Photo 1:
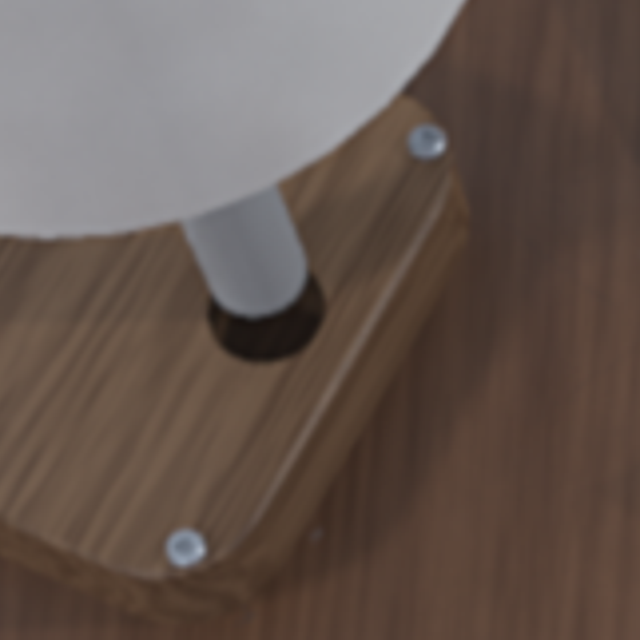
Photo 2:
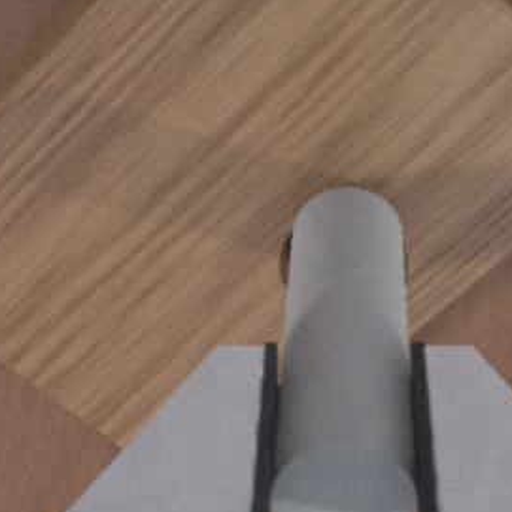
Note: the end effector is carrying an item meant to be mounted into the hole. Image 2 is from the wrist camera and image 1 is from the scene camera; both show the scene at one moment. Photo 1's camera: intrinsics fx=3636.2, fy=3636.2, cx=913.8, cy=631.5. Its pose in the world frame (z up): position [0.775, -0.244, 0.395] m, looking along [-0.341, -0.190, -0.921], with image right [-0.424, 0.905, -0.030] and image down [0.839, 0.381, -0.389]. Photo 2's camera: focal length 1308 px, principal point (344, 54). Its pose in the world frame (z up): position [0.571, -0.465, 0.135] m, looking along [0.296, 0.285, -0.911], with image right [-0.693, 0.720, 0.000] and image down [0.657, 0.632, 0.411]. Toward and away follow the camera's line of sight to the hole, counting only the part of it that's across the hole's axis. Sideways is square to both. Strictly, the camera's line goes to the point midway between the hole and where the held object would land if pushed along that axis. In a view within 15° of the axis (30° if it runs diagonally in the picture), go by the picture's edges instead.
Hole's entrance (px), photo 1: (266, 310)
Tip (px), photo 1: (257, 272)
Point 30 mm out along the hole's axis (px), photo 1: (214, 183)
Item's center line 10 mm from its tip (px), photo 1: (240, 230)
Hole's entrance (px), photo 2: (343, 265)
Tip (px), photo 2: (347, 234)
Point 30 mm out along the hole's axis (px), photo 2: (343, 454)
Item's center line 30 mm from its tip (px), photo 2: (344, 420)
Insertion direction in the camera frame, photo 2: [0.00, -0.41, 0.91]
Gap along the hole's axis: 0.0012 m
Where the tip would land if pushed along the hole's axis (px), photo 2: (347, 228)
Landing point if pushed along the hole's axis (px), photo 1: (259, 276)
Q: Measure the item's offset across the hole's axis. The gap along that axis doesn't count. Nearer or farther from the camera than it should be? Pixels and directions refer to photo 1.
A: farther
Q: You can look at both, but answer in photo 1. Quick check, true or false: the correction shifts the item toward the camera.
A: True
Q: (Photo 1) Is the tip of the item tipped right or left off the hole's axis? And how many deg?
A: 0°
